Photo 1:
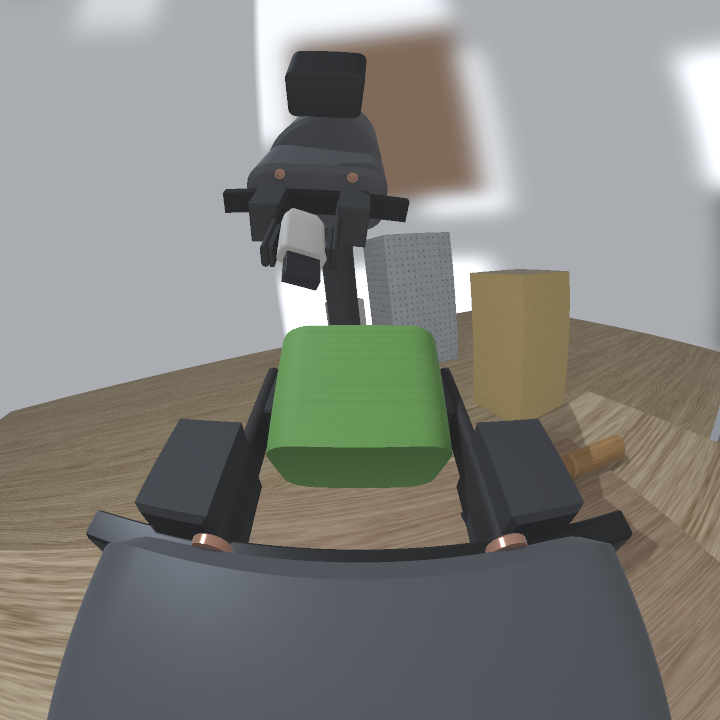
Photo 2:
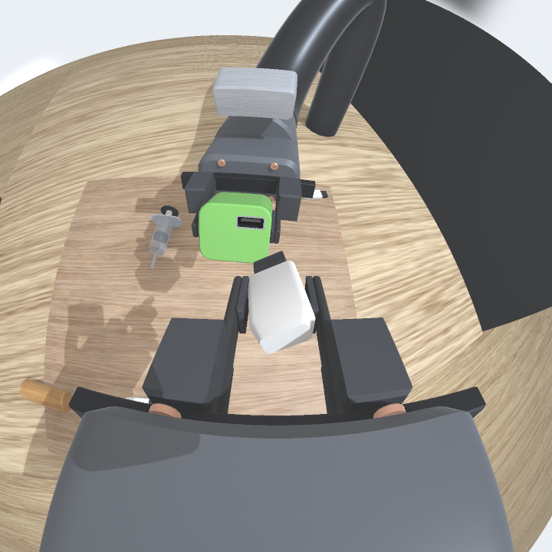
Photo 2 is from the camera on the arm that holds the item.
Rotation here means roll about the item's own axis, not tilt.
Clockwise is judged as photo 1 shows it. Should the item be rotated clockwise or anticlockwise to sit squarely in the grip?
anticlockwise

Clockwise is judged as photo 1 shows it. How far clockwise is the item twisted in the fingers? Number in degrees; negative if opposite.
21
